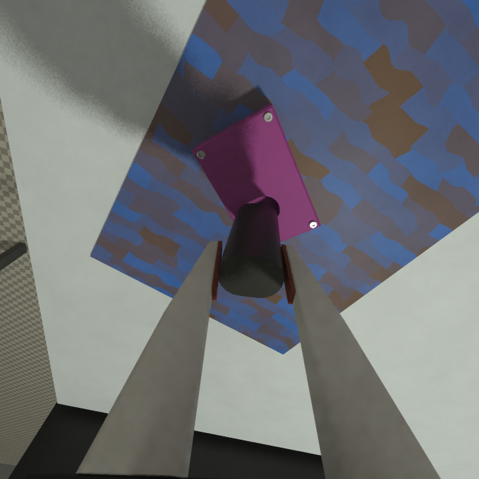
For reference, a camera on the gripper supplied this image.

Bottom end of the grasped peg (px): (256, 218)
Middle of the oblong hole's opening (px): (259, 212)
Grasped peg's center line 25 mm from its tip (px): (255, 231)
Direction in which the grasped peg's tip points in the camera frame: [0.10, -0.44, 0.89]
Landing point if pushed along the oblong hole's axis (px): (256, 213)
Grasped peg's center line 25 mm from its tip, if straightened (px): (256, 234)

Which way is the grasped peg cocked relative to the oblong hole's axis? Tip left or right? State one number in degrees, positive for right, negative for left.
2.3

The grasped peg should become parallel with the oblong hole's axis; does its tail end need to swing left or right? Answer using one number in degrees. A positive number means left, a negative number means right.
-2.3

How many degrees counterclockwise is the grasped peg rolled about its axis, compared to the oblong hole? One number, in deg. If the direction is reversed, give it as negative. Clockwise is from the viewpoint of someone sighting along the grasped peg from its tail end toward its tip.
-31.1

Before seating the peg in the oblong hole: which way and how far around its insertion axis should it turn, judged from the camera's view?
counterclockwise 31.1°

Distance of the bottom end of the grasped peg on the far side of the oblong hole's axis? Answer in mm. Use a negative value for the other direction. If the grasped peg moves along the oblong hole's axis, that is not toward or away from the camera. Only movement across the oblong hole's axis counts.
0.4

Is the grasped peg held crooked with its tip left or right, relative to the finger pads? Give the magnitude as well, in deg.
5.4° right

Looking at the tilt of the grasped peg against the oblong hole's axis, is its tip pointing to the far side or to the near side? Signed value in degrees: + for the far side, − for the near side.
5.3

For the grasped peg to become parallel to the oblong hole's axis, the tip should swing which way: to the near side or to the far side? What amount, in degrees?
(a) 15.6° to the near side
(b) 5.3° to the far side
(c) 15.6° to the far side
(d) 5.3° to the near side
d

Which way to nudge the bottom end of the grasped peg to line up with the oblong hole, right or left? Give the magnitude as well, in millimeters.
2.5 mm right

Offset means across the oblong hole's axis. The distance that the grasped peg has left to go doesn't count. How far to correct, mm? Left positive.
-2.5 mm
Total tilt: 5.8°
